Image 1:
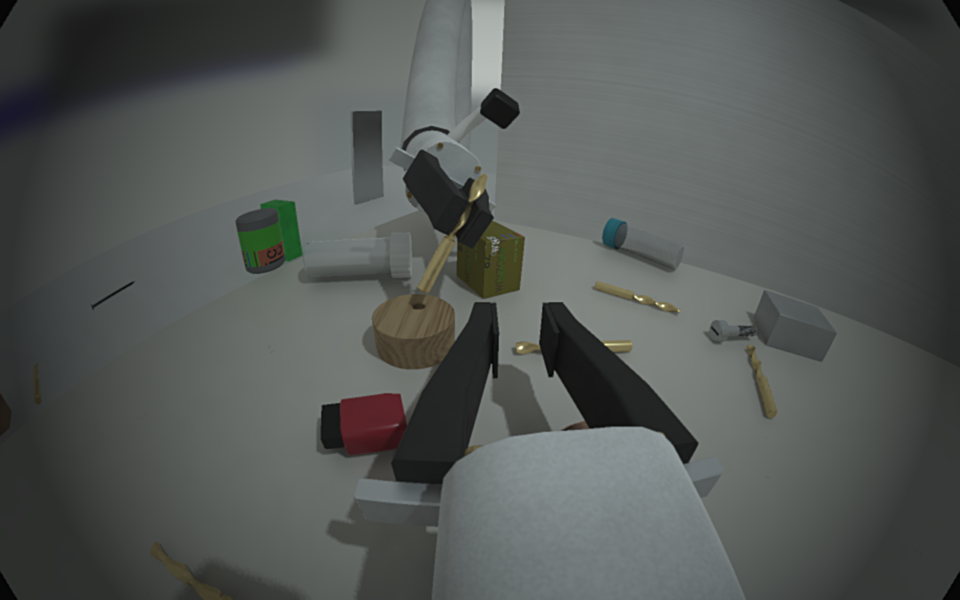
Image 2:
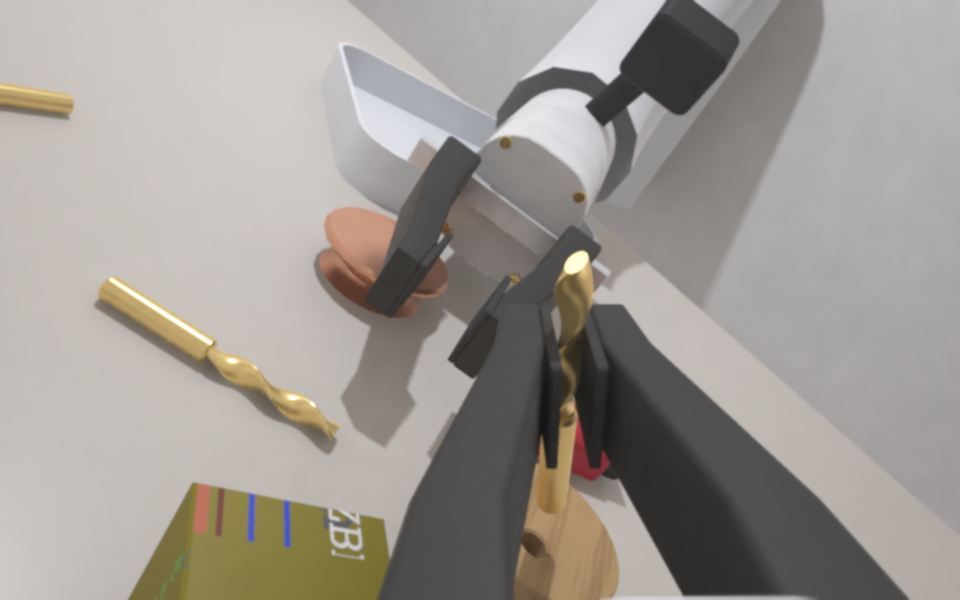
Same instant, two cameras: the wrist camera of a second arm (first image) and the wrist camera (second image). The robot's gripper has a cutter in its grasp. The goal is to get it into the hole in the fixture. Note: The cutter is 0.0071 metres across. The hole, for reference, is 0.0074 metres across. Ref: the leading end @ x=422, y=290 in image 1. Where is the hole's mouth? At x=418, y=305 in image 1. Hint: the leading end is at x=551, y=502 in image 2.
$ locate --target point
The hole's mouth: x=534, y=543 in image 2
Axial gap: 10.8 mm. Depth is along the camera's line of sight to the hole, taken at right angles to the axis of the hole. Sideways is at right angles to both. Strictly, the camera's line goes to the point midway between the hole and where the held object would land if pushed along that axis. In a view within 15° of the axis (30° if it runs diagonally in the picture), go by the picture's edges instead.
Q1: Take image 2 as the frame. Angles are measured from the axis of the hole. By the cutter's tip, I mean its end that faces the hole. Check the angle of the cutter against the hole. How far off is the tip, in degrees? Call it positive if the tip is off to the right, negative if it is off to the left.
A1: +19°

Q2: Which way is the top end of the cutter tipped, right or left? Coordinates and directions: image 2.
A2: It's tipped left.

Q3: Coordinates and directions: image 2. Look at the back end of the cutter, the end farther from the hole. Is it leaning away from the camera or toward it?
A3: Toward it

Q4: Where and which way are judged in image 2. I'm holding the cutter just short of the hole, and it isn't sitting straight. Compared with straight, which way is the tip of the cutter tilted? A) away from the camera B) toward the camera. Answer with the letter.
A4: A

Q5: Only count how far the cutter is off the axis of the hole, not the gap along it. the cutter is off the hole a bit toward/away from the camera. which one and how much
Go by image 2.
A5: away, 1.1 mm

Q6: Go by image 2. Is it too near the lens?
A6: No
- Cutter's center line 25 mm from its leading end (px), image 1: x=444, y=249
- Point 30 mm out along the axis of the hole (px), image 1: x=416, y=255
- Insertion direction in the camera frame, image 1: [-0.04, 0.87, 0.49]
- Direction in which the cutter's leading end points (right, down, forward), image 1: [-0.48, 0.87, 0.13]
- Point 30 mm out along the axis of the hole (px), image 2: x=609, y=460
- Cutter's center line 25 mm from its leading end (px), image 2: x=558, y=433
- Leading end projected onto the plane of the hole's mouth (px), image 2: x=525, y=531
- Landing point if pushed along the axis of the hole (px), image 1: x=423, y=307

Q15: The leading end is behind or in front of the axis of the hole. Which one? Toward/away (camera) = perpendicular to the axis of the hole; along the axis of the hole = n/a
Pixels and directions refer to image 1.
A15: In front

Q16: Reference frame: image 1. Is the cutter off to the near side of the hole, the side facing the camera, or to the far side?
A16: near

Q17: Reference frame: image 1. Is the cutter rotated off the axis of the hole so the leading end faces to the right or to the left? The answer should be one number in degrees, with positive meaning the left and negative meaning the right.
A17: 30

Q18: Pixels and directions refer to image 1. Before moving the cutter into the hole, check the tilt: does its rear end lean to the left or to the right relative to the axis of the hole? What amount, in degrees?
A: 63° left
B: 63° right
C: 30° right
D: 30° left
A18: C
